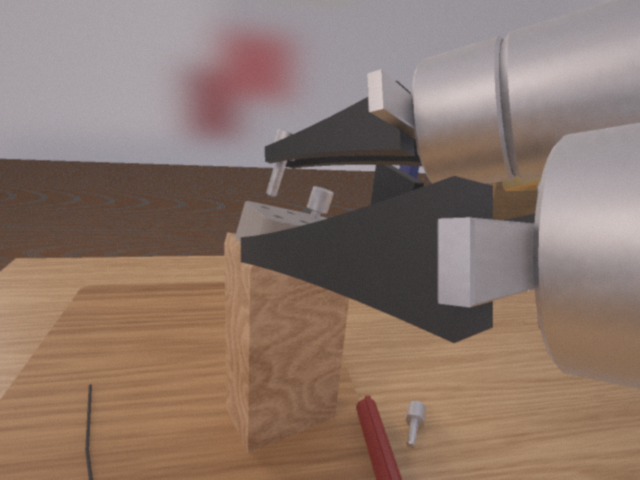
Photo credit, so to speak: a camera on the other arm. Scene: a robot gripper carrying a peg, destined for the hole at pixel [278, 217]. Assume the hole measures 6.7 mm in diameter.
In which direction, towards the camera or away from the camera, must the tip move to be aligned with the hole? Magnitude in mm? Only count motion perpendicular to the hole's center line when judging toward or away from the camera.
Unclear from this view: probably between 12.0 mm towards and 0.0 mm. I'd look again from closer, or from another side.
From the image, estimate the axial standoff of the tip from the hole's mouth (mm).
9.4
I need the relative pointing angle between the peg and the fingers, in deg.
64.8
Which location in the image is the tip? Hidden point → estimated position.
(270, 195)
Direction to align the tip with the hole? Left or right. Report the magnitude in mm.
7.7 mm right
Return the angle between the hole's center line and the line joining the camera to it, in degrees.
78.9
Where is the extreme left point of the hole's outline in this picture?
(272, 215)
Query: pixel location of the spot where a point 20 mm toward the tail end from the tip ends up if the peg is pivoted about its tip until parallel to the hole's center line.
(281, 162)
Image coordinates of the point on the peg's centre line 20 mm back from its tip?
(281, 162)
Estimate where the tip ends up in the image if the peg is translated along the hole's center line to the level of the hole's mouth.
(266, 211)
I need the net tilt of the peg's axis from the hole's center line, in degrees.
0.0
